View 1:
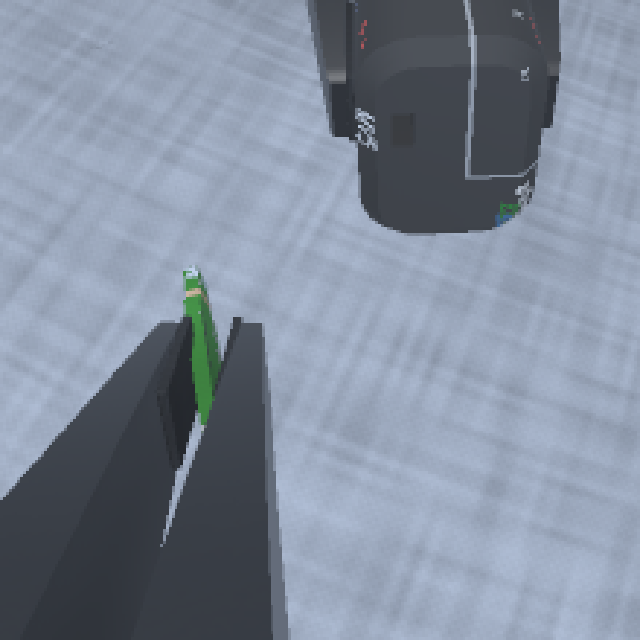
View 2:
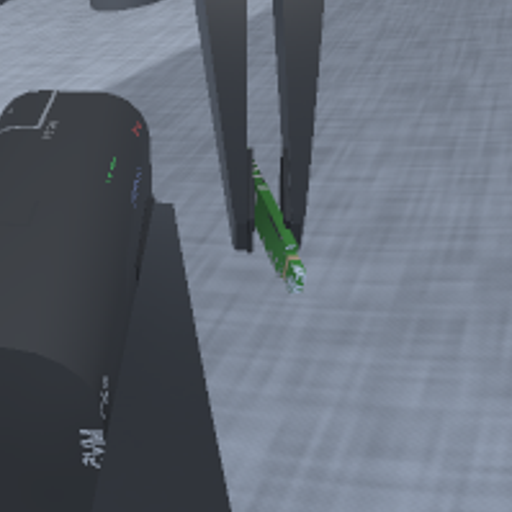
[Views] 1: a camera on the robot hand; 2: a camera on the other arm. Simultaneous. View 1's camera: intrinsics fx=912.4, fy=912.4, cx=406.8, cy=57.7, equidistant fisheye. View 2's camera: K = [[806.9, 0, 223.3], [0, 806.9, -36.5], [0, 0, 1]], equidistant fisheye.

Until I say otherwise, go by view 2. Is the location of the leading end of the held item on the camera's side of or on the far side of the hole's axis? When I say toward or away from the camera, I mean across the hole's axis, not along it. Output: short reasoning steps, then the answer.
View 2: tip at (298, 284), hole at (116, 156)
View 1: tip at (195, 275), hole at (402, 130)
Let g be the gap along the axis, d the offset away from view 2's camera, and s the offset to the right in view 2
s ≈ 26.8 mm
In view 2 it looks -12.8 mm out along the axis: 0.5 g - 0.84 d + 0.21 s = -12.8
In view 1 it looks 16.6 mm out along the axis: 0.69 g + 0.72 d - 0.01 s = 16.6
Solving: g = 1.0 mm, d = 22.5 mm
So: Far side
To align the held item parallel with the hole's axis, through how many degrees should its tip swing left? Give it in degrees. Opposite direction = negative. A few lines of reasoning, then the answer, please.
Tip at (298, 284)
20 mm back along its center line: (265, 215)
If it were straight, that would be at (289, 215)
The difference has a component of 24.3 px left
At about 5.78 px/mm, that's 24.3 / 5.78 = 4.2 mm
Its back end leans asin(4.2 / 20) = 12° that way, so its tip points right
So: 12
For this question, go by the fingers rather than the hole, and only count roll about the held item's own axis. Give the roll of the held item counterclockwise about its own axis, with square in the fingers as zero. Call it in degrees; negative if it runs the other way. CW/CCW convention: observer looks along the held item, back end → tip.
10
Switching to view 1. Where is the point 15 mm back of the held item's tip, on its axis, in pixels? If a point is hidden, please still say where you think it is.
(208, 373)
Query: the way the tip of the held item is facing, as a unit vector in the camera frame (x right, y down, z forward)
[-0.26, -0.60, 0.76]
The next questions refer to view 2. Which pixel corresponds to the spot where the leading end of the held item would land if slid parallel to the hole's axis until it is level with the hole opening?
(299, 288)
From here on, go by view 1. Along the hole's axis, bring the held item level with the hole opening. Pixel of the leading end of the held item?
(195, 269)
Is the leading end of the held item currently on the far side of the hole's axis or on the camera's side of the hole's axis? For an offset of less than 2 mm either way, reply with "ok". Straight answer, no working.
Far side
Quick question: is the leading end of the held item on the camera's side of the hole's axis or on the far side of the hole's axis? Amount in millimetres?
Far side, 26.3 mm
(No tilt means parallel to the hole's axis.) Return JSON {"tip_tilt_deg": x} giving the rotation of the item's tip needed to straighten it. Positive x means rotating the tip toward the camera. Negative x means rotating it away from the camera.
{"tip_tilt_deg": 3}
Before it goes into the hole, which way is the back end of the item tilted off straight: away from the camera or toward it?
The back end is tilted 3° toward the camera.
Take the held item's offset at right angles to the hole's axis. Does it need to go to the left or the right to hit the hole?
right
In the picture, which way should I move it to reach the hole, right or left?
right
